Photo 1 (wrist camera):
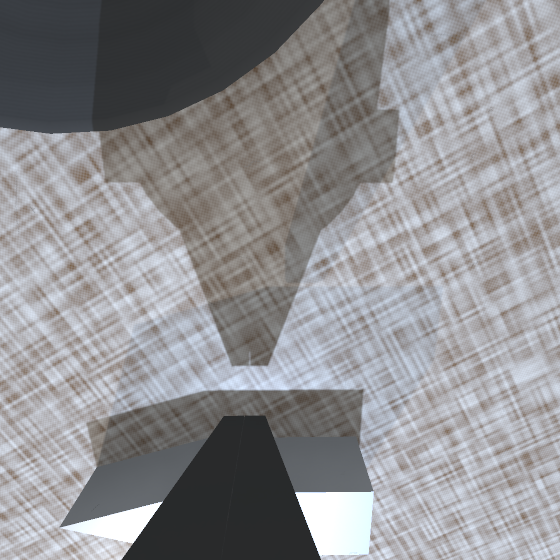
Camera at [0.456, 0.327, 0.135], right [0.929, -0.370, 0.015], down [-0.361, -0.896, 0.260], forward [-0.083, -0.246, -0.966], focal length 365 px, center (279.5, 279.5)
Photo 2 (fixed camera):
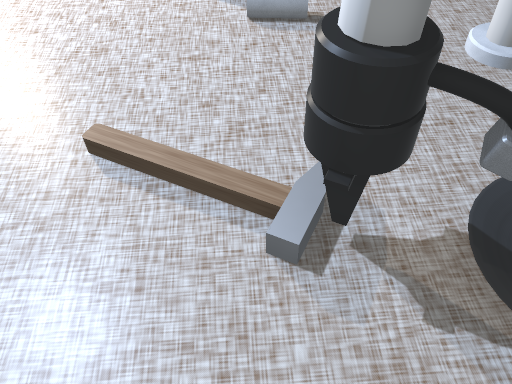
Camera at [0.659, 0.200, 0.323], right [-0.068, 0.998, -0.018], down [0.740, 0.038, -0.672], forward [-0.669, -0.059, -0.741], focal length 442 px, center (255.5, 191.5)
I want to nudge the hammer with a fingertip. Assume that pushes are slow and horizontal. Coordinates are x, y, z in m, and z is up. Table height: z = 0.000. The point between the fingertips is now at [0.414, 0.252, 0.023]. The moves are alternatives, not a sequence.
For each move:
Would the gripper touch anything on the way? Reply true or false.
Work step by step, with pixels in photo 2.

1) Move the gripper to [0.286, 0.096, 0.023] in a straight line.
Path of the gripper's tip: [341, 218] to [188, 119]
Height above the table: 0.023 m to 0.023 m
After 0.015 m, a finger hits the hammer at [317, 208].
Answer: true

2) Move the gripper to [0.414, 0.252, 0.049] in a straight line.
Path of the gripper's tip: [341, 218] to [345, 198]
Height above the table: 0.023 m to 0.049 m
Nothing is in the way.
Answer: false

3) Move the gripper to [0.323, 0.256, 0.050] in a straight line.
Path of the gripper's tip: [341, 218] to [343, 126]
Height above the table: 0.023 m to 0.050 m
Nothing is in the way.
Answer: false
